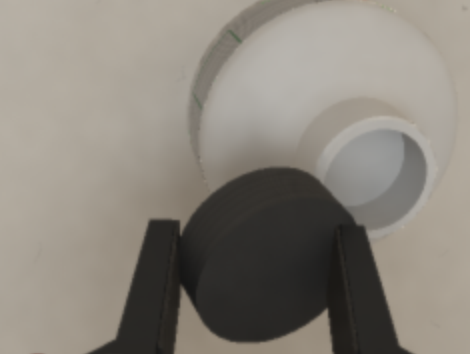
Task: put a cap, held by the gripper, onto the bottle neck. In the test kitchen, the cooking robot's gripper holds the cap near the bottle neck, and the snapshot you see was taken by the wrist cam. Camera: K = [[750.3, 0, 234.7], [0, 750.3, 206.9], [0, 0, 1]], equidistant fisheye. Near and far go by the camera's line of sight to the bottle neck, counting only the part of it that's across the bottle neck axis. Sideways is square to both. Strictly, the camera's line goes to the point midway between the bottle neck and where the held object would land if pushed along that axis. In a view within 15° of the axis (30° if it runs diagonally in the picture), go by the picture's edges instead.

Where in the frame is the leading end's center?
(256,241)
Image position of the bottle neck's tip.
(376,181)
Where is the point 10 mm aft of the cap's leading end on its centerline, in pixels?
(275,266)
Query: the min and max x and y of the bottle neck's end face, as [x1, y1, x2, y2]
[314, 119, 435, 239]
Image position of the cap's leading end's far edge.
(291,284)
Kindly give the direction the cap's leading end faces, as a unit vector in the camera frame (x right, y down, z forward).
[-0.40, -0.55, 0.74]
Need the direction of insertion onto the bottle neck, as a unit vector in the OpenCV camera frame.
[-0.22, -0.45, 0.87]
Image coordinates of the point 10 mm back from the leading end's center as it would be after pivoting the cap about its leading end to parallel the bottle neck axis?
(267,262)
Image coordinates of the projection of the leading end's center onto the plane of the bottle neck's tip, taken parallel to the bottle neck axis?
(245,217)
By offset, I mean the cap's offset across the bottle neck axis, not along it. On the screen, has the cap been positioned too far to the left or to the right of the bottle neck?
It has been positioned too far to the left.
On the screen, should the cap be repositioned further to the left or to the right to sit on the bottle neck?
It should be repositioned further to the right.
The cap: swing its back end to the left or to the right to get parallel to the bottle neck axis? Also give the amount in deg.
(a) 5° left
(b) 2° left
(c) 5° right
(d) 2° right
a
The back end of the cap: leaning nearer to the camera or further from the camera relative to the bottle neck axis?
further
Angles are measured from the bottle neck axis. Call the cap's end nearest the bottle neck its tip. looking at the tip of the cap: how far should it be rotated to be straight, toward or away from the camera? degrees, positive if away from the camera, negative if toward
+14°
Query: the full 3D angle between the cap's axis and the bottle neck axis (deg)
14
